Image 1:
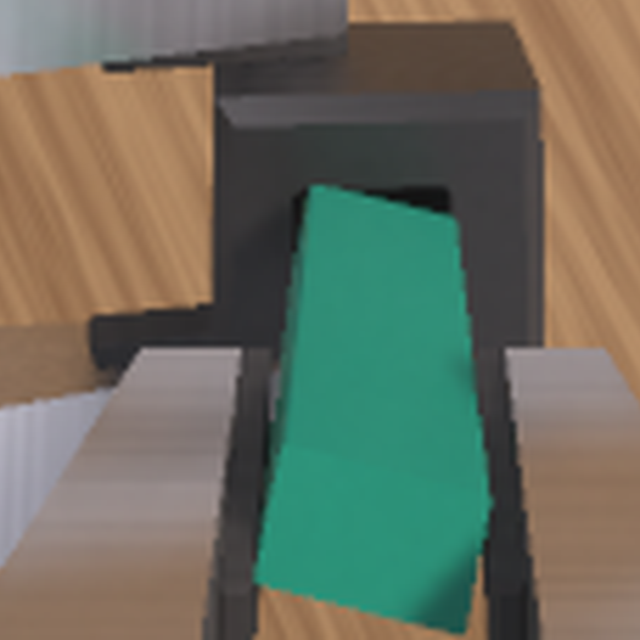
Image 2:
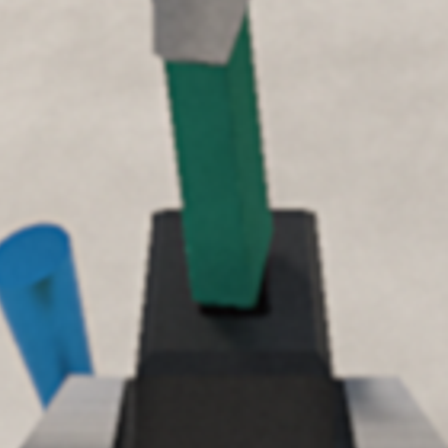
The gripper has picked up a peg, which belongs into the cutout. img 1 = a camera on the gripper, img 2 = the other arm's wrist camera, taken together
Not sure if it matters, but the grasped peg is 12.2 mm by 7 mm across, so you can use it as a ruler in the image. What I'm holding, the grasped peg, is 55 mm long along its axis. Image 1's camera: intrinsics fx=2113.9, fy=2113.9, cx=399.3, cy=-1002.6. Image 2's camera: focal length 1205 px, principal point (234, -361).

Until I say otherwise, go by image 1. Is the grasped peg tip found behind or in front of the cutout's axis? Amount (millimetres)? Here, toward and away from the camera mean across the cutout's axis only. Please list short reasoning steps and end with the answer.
Image 1: tip at (374, 247), cutout at (372, 240)
Image 2: tip at (234, 263), cutout at (235, 276)
Let g be the gap along the axis, d the offset away from image 1's camera, and s the offset to the right in image 1
s ≈ 0.0 mm
In image 1 it looks 0.5 mm out along the axis: 0.36 g + 0.93 d = 0.5
In image 2 it looks 1.4 mm out along the axis: 0.8 g + 0.11 d + 0.59 s = 1.4
Solving: g = 1.8 mm, d = -0.1 mm
Final answer: in front, 0.1 mm

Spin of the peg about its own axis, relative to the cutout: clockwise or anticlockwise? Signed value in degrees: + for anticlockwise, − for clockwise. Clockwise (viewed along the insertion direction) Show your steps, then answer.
Across its tip, its midline runs from (301, 229) to (447, 266)
Matched to the cutout, that would run from (299, 248) to (449, 247)
So it's rolled about 13° clockwise
Final answer: -13

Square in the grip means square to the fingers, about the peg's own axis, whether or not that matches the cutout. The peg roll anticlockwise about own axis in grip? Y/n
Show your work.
Across its tip, its midline runs from (301, 229) to (447, 266)
Square in the fingers, that would run from (299, 247) to (449, 247)
So it's rolled about 12° clockwise
Final answer: no

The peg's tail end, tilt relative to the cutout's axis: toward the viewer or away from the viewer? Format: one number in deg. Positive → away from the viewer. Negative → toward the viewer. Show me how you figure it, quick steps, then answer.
If it were straight, the peg would be seen about 21° from end-on
It's seen about 15° from end-on
Its tail end leans 21 - 15 = 6° toward the viewer, so its tip points away from the viewer
Final answer: -6
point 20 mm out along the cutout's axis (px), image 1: (392, 352)
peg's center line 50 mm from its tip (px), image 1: (373, 505)
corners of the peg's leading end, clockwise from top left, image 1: (311, 182), (457, 218), (438, 314), (291, 277)
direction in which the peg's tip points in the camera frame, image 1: [-0.01, 0.27, 0.96]
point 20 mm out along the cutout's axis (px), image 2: (235, 117)
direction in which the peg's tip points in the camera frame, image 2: [0.10, 0.97, 0.23]
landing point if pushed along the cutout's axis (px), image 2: (234, 276)
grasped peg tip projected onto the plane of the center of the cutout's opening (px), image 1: (372, 239)

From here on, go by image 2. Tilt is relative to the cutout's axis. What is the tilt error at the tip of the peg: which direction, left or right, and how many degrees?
Right, 6°

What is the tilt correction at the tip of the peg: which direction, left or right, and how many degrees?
Left, 6°
